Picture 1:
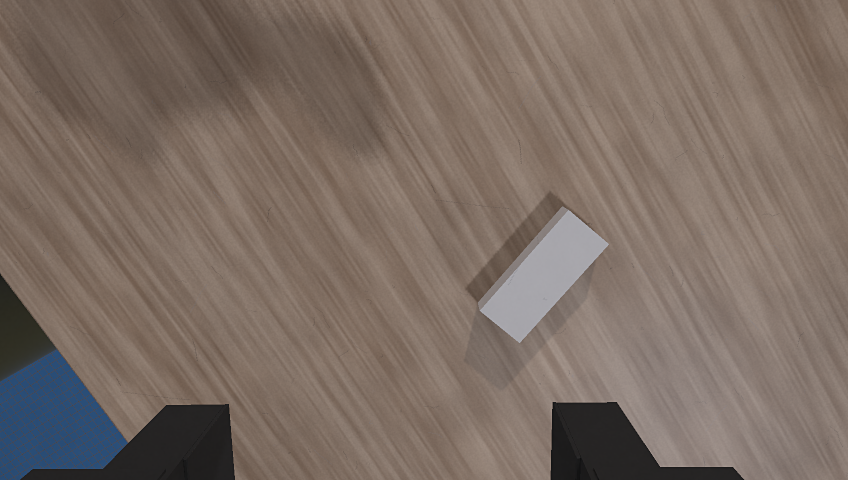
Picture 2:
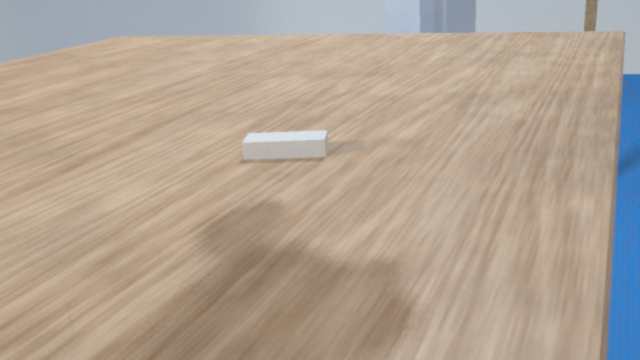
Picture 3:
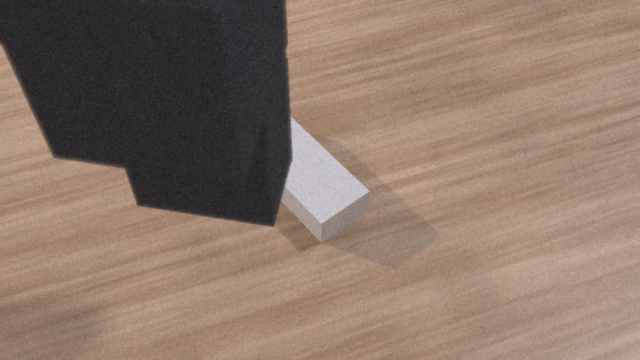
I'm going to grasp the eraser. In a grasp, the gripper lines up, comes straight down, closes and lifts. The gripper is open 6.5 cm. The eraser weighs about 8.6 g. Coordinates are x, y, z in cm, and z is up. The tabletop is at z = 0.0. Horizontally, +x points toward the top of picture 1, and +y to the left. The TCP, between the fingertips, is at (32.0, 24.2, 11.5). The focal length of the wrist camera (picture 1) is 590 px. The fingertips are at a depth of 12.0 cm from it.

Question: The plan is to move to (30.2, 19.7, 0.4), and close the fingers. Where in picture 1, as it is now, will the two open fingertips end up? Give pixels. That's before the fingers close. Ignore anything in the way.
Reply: (444, 342) and (611, 340)

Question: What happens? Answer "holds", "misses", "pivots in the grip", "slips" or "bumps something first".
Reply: slips
